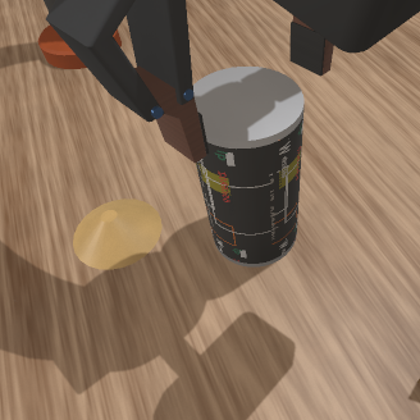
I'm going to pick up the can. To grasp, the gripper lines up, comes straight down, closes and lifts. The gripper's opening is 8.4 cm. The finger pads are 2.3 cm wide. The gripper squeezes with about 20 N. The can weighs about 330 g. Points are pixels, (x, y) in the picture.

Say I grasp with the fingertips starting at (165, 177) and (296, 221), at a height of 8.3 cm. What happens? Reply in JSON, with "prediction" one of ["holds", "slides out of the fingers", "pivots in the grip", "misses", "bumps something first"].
{"prediction": "slides out of the fingers"}
